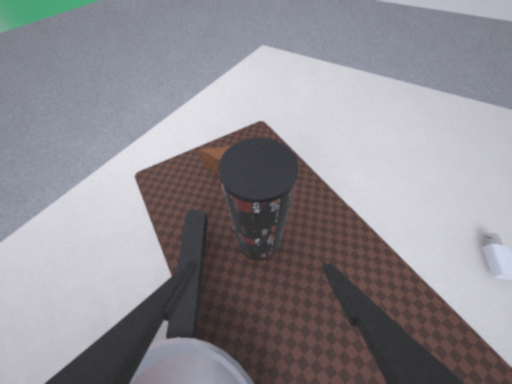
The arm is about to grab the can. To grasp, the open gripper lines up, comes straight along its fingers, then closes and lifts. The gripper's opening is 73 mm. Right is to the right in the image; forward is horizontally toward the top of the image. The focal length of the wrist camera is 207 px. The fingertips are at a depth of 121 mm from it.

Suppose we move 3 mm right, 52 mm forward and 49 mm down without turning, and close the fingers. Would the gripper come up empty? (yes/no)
no
